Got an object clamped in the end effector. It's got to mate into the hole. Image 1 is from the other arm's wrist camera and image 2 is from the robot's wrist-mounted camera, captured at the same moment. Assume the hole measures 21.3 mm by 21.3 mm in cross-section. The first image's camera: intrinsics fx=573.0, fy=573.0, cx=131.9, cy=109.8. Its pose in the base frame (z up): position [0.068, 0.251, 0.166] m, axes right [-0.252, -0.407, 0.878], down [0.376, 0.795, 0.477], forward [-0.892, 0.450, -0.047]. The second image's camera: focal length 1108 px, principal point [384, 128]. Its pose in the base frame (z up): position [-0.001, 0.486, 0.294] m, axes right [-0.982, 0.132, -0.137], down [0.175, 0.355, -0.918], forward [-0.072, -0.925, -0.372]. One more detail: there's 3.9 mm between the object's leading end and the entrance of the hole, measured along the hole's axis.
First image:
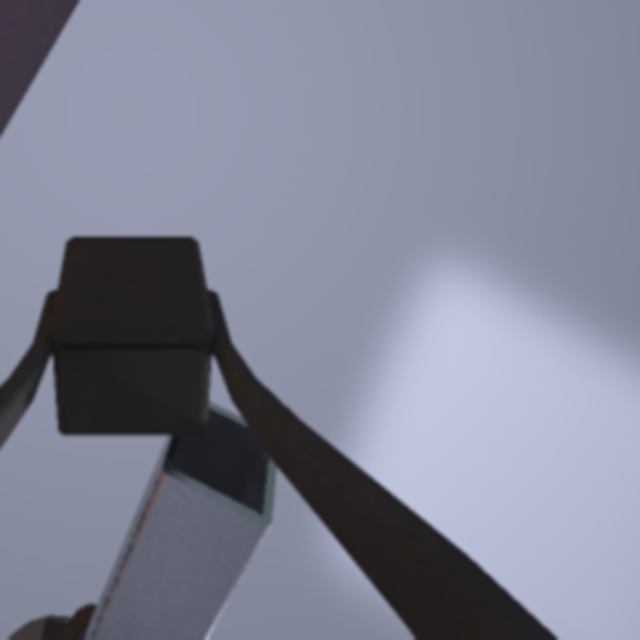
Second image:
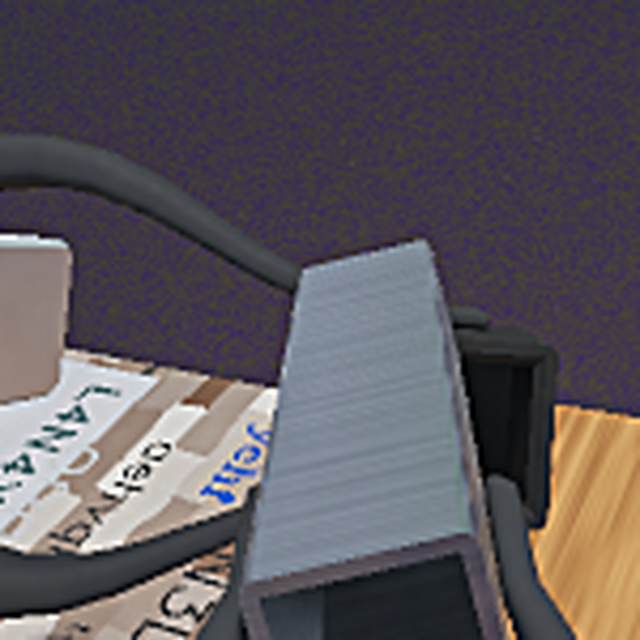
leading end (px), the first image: [224, 452]
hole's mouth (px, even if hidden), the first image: [132, 374]
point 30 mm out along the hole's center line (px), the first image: [132, 472]
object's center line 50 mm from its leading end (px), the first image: [148, 612]
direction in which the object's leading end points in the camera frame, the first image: [0.27, -0.90, -0.35]
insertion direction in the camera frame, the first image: [0.00, -0.92, -0.39]
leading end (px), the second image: [379, 316]
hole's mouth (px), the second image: [463, 432]
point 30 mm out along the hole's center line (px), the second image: [494, 482]
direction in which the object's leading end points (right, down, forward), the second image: [-0.01, -0.20, 0.98]
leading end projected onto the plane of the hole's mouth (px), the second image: [378, 313]
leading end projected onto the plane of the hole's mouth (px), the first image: [225, 437]

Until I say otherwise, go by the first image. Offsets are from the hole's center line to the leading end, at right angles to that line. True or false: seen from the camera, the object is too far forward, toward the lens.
True

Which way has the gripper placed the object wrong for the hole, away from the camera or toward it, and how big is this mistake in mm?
Toward the camera, 12 mm.

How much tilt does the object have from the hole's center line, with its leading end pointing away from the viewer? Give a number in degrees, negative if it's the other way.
3

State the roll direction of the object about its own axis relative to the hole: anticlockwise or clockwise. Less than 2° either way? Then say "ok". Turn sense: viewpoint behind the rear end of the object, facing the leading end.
anticlockwise

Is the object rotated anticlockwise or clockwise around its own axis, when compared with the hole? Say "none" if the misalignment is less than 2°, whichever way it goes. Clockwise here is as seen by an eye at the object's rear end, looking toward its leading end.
anticlockwise

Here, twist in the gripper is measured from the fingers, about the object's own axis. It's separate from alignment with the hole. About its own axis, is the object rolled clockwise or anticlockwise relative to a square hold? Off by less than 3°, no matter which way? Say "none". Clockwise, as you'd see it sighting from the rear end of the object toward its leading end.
anticlockwise

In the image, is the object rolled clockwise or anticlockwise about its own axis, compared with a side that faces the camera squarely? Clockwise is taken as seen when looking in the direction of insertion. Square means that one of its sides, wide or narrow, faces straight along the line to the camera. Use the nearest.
clockwise
